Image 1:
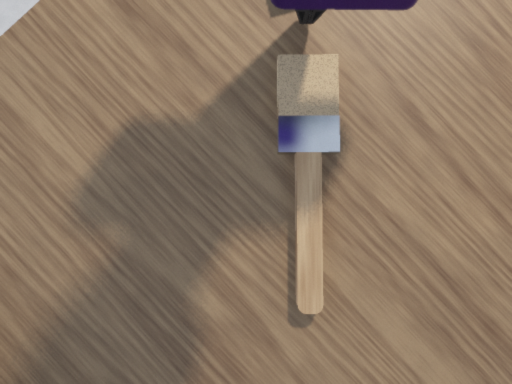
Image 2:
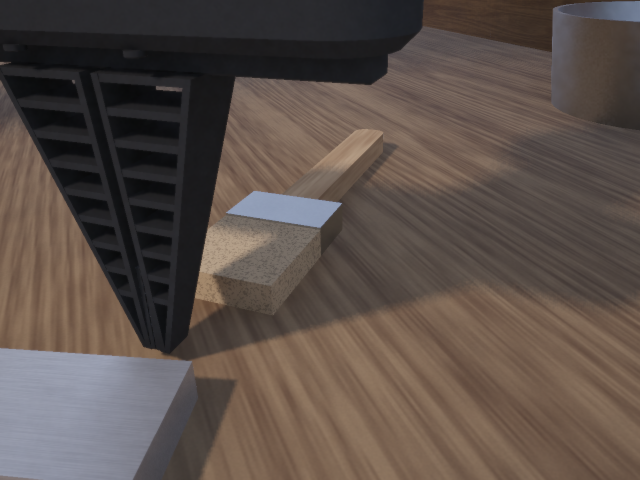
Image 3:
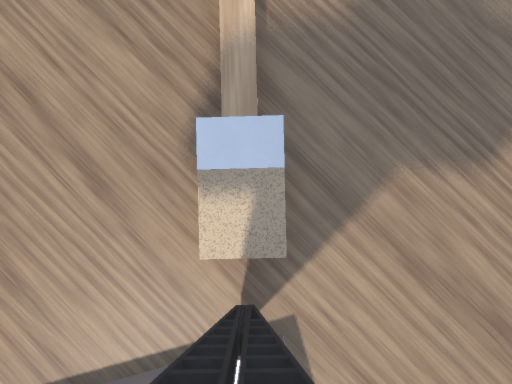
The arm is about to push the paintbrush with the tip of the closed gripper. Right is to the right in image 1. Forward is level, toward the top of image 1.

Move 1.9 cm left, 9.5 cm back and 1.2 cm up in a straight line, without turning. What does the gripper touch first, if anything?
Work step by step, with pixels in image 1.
Path of the gripper's tip: (306, 17) to (281, 142)
Height above the table: 0.5 cm to 1.7 cm
After 2.7 cm, a finger hits the paintbrush at (295, 54).
Answer: The paintbrush
